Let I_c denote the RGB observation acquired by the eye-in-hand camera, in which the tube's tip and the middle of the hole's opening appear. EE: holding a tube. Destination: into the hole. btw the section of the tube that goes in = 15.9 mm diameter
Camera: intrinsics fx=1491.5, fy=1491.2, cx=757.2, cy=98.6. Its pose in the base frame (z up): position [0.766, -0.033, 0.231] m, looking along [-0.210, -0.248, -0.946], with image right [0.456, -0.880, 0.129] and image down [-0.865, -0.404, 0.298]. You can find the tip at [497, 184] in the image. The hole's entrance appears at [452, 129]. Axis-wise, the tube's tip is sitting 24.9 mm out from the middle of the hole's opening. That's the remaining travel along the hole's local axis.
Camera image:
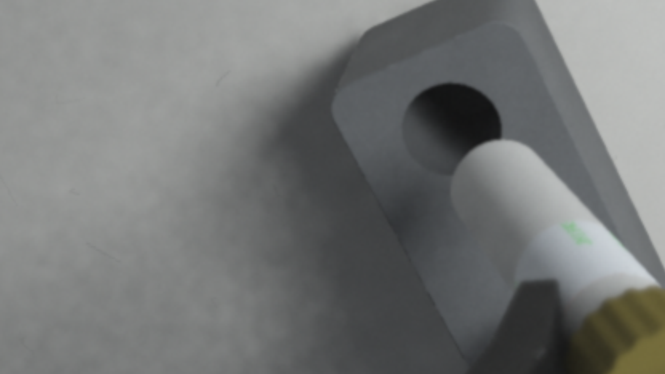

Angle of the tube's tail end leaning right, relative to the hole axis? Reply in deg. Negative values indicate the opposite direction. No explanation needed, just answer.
+16.1

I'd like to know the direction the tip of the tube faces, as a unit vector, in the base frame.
[-0.14, 0.25, -0.96]

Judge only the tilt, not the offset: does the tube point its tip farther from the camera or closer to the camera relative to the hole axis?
Farther

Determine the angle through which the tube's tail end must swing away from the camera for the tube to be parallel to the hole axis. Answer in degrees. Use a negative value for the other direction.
+4.0

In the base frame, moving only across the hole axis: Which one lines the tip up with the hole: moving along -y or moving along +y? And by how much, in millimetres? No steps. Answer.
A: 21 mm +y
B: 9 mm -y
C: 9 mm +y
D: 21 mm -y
C

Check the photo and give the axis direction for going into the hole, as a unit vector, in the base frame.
[0.00, 0.00, -1.00]

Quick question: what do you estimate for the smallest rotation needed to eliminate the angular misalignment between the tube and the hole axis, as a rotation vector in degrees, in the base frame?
[-14, -8, 0]

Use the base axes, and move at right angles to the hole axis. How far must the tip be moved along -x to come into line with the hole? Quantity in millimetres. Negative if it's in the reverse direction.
+3

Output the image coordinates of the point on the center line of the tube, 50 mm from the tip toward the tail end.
[592, 301]

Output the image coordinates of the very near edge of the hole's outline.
[459, 83]

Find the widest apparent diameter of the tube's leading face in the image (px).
89 px

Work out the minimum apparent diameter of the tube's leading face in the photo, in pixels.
80 px

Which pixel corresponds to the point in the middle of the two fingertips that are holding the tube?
[648, 332]

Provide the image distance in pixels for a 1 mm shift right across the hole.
5.7

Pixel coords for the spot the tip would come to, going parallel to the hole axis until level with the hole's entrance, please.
[502, 136]
